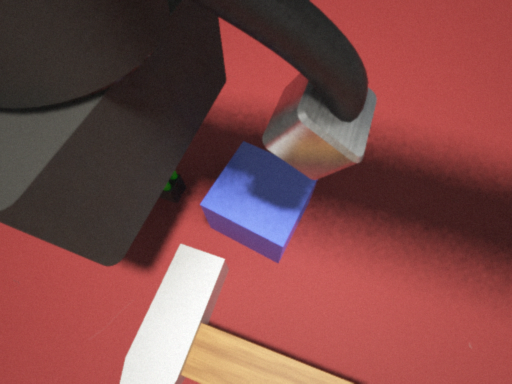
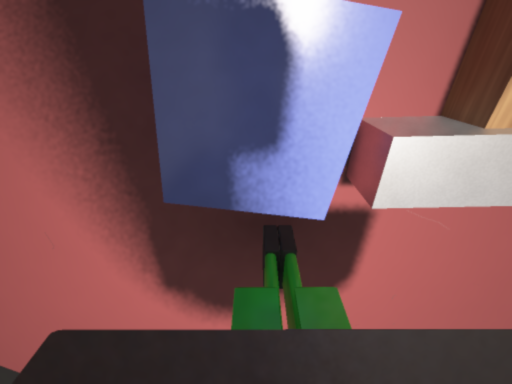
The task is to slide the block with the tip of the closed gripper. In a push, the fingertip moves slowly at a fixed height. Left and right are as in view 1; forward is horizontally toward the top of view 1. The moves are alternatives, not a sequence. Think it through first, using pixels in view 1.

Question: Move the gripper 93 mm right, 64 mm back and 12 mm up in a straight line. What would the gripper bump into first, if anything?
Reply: Path of the gripper's tip: [165, 189] to [314, 285]
Height above the table: 12 mm to 24 mm
After 25 mm, a finger hits the block at [207, 220].
Answer: The block

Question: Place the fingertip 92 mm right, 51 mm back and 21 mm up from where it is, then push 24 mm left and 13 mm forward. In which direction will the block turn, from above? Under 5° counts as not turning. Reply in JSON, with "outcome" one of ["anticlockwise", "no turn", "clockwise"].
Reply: Center of mass: [261, 203]
Path: [313, 256] to [266, 233]
Looking along the push, its line passes 20 mm left of the center of mass.
Pushing on the left turns it clockwise.
Answer: {"outcome": "clockwise"}
